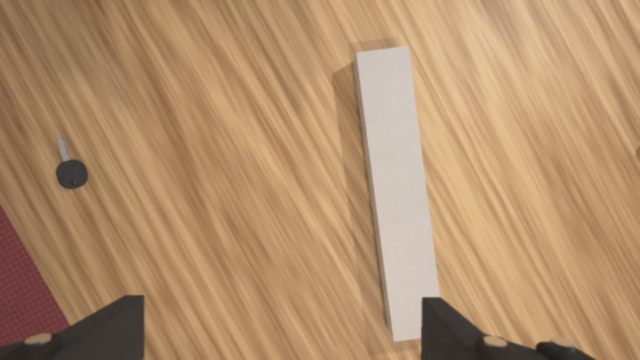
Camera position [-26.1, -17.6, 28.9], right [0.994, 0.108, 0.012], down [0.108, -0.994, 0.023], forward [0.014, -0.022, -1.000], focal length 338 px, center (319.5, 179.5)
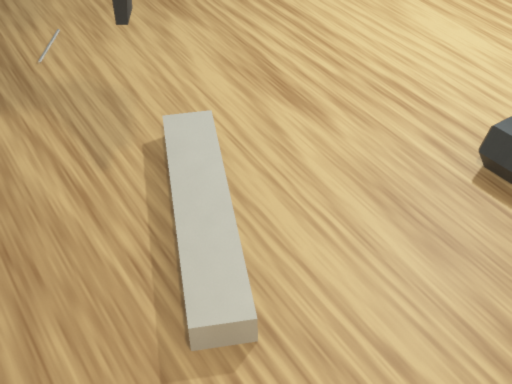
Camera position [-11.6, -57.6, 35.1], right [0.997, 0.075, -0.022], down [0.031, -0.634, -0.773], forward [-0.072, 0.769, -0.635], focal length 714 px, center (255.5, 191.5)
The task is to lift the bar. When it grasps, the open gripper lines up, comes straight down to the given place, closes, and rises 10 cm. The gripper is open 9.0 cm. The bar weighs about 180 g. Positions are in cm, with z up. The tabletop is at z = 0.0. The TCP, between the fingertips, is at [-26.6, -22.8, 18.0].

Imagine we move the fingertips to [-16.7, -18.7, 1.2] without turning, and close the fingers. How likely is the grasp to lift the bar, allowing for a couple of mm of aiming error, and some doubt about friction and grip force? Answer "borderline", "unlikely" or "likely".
borderline
